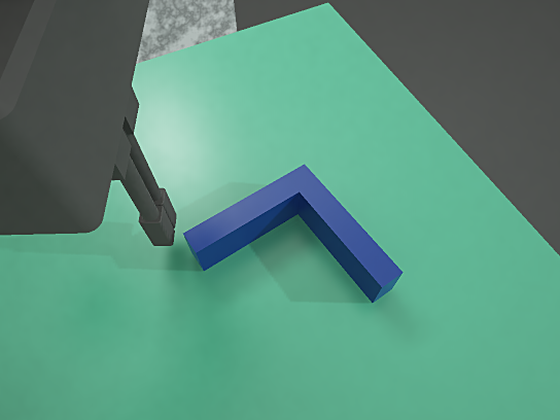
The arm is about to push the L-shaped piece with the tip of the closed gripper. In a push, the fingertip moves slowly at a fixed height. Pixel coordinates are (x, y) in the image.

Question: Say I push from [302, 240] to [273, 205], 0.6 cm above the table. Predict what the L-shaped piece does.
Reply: It slides along with almost no turn.
